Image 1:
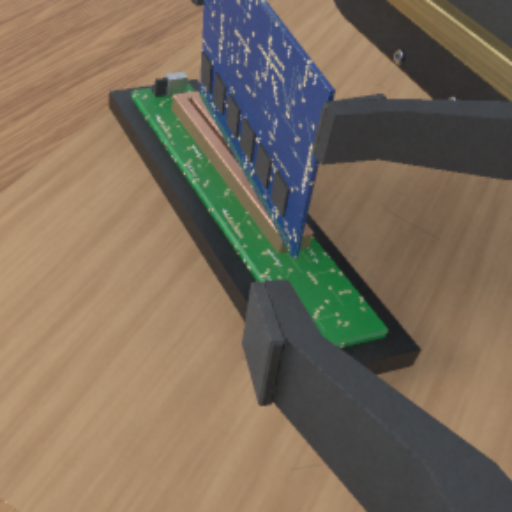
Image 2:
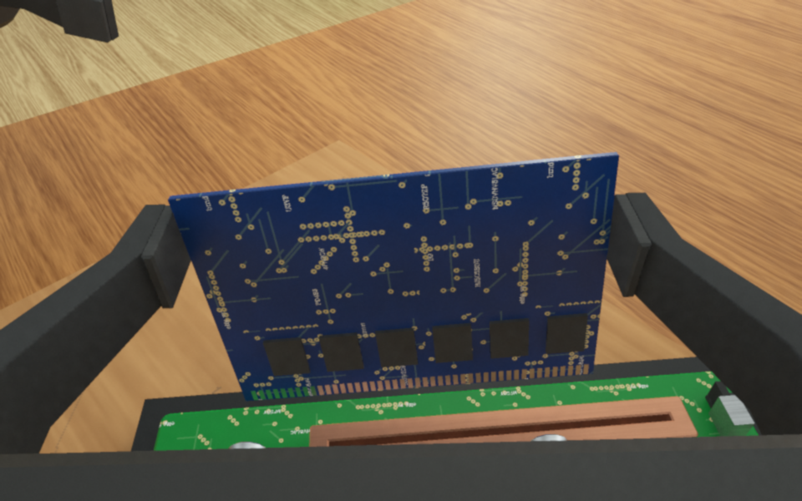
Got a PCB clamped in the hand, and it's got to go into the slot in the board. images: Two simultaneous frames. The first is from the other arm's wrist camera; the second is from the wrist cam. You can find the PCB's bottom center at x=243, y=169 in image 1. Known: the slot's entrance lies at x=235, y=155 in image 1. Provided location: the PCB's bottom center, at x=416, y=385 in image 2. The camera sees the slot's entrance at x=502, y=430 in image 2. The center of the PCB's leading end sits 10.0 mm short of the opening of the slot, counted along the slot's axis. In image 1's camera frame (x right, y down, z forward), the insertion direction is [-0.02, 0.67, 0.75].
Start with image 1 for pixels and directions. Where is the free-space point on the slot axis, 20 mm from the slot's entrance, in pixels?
x=244, y=110
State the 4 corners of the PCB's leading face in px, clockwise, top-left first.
x=201, y=99, x=205, y=98, x=294, y=253, x=290, y=254
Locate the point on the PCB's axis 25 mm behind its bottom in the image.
x=250, y=111
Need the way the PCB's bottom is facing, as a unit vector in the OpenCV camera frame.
[0.08, 0.57, 0.81]
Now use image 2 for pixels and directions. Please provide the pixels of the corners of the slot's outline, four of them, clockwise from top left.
x=335, y=440, x=662, y=413, x=665, y=420, x=335, y=447
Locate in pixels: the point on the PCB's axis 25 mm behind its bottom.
x=407, y=316
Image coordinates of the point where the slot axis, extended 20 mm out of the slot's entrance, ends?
x=510, y=387
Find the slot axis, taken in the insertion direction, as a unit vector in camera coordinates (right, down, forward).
[0.02, 0.73, 0.68]
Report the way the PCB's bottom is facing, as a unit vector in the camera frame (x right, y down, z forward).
[0.10, 0.81, 0.58]
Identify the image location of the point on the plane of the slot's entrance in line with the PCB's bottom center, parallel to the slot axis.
x=416, y=406
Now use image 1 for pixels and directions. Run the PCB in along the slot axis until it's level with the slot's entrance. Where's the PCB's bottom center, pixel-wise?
x=238, y=191
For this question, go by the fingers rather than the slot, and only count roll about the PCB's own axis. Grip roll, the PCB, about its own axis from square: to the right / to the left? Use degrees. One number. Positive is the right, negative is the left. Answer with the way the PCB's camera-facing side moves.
0
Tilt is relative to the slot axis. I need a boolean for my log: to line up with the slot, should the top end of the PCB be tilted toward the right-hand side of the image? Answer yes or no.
yes
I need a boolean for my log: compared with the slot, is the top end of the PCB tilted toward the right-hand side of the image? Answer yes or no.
no
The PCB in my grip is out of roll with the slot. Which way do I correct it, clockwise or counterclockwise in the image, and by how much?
Counterclockwise, by 4°.
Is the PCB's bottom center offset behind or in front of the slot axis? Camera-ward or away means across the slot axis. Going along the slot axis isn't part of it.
in front
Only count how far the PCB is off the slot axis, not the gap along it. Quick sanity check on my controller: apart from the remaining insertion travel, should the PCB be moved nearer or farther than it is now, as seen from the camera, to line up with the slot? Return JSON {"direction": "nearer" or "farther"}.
{"direction": "farther"}
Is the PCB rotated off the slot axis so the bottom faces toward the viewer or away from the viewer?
away
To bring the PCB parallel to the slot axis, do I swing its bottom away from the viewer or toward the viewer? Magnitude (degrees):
8° toward
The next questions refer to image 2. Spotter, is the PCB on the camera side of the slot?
No
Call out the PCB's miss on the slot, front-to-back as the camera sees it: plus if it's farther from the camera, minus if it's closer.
+3.9 mm
